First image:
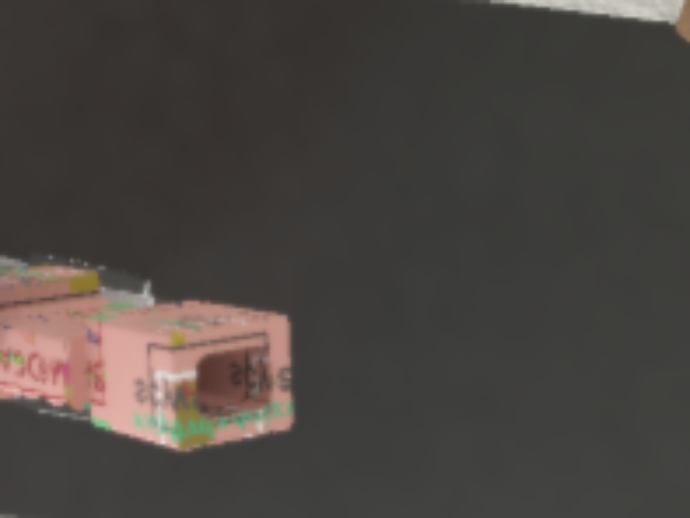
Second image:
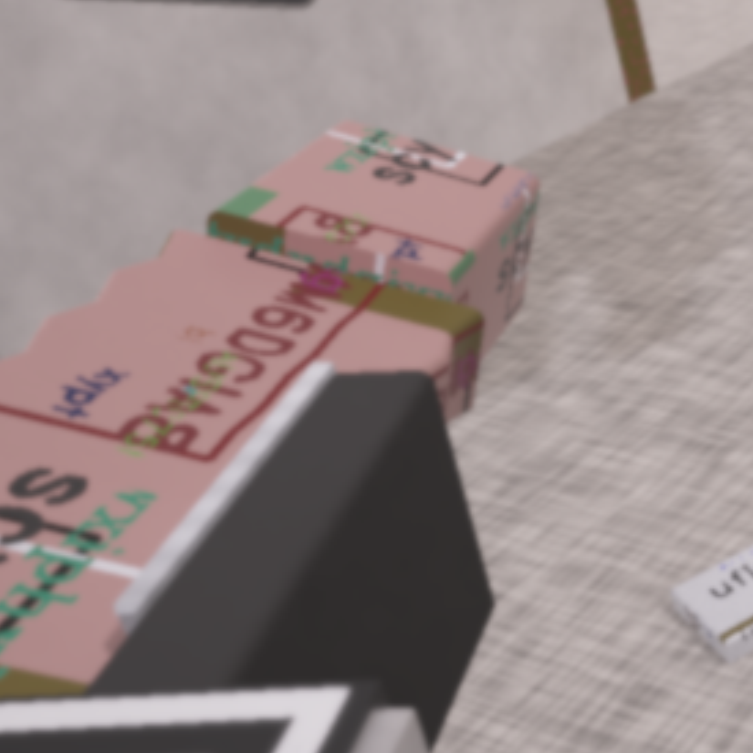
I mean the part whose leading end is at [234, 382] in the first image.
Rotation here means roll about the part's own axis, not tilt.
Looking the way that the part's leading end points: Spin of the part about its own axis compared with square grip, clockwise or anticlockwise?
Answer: clockwise
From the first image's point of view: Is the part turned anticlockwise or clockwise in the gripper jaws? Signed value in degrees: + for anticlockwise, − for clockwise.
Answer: +18
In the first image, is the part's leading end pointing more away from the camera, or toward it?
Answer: toward
